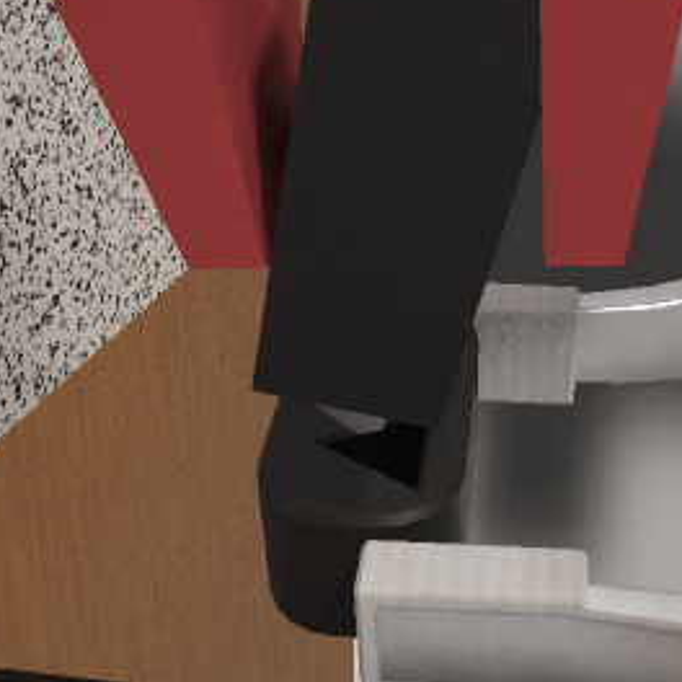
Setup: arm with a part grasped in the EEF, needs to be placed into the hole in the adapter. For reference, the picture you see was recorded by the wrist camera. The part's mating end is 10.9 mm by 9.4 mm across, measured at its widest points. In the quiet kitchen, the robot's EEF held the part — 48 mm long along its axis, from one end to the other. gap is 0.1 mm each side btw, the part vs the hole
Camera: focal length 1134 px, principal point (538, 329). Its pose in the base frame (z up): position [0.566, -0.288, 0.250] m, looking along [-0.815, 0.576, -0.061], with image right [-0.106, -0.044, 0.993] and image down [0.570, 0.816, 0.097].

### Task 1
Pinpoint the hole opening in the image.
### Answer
(389, 443)
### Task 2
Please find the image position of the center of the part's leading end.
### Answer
(345, 409)
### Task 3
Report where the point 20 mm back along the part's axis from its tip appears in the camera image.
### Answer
(387, 229)
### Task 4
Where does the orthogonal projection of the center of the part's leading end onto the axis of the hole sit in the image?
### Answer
(386, 344)
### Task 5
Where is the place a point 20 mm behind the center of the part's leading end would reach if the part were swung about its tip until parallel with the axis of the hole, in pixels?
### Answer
(333, 199)
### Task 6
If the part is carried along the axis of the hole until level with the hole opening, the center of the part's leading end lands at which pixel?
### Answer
(351, 511)
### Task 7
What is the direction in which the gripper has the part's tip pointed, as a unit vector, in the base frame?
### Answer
[-0.12, 0.96, -0.24]
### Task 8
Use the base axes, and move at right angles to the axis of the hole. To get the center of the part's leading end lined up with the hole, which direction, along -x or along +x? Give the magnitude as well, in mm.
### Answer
9.7 mm -x
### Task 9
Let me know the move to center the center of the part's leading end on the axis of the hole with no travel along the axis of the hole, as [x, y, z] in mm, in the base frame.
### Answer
[-9.7, 0.0, 1.4]
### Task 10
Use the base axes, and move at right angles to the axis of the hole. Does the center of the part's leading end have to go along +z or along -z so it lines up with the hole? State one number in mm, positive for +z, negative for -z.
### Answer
1.4
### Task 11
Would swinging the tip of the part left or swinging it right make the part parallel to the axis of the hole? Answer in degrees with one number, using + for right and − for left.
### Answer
11
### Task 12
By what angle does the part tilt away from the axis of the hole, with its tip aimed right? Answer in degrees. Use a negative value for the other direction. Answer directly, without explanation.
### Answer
-11
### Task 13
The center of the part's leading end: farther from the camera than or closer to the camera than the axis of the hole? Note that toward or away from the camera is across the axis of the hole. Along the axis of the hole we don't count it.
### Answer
Closer
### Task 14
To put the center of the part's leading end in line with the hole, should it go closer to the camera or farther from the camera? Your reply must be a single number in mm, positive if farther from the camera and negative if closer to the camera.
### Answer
9.0
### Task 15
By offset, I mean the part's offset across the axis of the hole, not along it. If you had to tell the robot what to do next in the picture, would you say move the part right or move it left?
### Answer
I'd say move it right.
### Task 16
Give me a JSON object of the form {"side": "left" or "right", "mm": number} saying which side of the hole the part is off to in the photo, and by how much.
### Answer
{"side": "left", "mm": 3.8}
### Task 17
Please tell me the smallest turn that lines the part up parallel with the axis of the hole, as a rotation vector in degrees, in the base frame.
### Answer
[13, 0, -7]
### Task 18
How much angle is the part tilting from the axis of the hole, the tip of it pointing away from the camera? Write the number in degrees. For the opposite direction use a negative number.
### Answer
10
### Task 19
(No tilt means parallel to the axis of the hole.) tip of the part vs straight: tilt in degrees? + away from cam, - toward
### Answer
+10°
